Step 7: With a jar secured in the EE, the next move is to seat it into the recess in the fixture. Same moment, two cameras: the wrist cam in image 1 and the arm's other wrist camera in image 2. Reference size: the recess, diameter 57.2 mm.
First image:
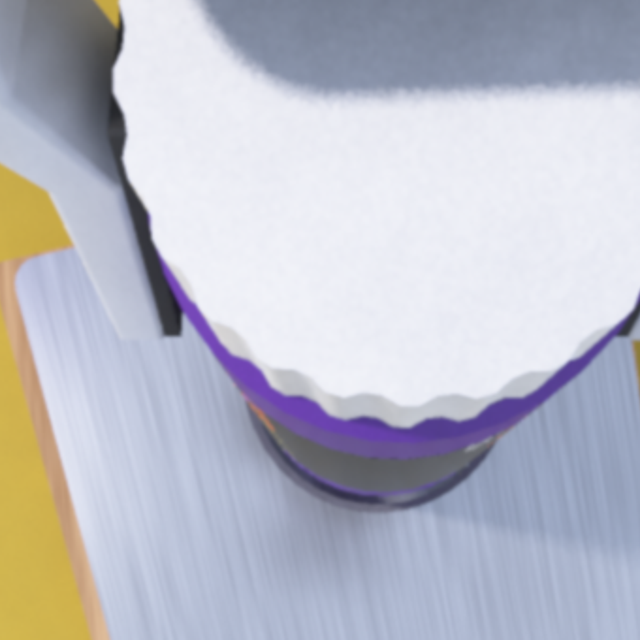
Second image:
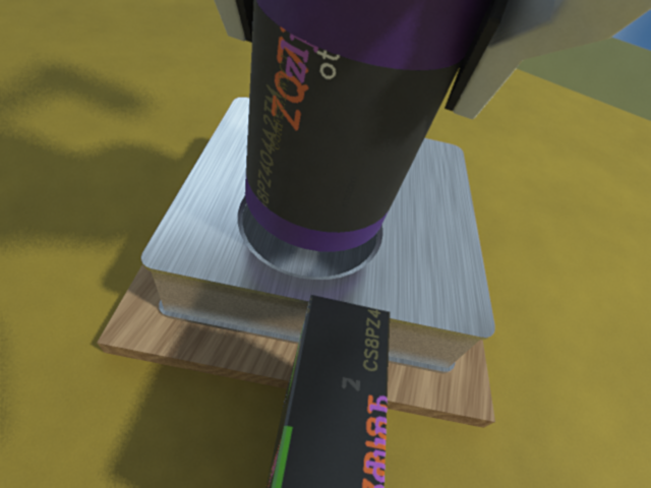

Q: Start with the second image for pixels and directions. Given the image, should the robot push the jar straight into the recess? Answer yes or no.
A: No. Tilt the jar's top 2 degrees to the left, pivoting on its lower end. Then slide it straight in.
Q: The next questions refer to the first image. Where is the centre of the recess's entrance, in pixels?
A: (379, 372)
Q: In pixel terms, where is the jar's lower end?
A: (383, 359)
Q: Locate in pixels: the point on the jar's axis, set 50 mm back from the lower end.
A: (394, 273)
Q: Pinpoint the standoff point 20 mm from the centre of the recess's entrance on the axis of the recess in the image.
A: (386, 349)
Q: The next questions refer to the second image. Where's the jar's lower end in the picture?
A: (316, 198)
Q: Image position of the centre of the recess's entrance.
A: (312, 218)
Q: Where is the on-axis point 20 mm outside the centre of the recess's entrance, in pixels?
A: (319, 182)
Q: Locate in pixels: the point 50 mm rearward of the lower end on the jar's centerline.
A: (347, 77)
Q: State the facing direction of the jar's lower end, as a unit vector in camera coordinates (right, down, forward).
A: [-0.20, 0.61, 0.76]
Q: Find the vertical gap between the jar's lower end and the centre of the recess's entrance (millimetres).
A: 12 mm
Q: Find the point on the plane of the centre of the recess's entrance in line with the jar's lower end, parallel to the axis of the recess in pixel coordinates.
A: (312, 218)
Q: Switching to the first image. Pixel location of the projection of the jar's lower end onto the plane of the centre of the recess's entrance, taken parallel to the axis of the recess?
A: (379, 372)
